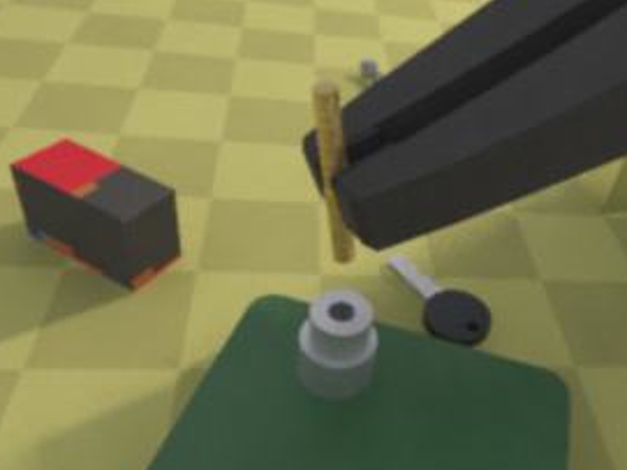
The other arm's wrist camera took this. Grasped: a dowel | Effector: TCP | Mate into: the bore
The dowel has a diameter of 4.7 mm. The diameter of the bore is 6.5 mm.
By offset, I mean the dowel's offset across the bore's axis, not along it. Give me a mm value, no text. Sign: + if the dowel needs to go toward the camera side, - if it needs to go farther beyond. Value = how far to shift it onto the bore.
-3.5

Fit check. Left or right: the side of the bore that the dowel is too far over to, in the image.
Left

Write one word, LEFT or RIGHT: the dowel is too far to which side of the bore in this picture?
LEFT

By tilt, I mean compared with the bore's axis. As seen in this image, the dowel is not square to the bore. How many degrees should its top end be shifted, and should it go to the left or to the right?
10.1 degrees, to the right

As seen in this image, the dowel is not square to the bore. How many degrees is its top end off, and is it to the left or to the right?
10.1 degrees, to the left

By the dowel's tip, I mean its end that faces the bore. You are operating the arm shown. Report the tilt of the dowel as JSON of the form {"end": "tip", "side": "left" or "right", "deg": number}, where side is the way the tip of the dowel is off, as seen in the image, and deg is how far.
{"end": "tip", "side": "right", "deg": 10.1}
